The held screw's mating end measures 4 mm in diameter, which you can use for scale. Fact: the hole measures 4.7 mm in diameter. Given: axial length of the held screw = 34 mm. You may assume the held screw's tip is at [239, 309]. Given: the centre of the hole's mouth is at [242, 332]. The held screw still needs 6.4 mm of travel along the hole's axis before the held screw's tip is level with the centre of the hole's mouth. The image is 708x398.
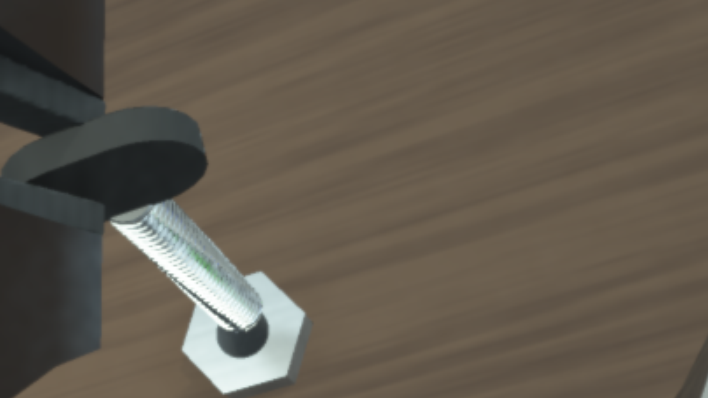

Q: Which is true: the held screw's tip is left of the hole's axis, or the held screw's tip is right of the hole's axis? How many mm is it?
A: 2 mm right
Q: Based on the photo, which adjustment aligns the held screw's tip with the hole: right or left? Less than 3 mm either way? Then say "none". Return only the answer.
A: none
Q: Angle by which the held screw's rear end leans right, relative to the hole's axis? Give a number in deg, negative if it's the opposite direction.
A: 0
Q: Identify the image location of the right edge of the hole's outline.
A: [269, 328]
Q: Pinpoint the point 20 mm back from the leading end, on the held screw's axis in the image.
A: [157, 226]
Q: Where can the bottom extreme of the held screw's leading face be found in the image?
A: [240, 332]
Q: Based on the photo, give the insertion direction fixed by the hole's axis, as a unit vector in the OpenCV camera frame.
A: [0.40, 0.26, 0.88]
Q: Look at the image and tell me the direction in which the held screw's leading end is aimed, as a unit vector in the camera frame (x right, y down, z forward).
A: [0.40, 0.26, 0.88]
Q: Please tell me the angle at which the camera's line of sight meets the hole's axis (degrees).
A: 22
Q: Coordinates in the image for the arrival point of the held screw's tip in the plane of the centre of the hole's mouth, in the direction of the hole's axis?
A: [260, 330]
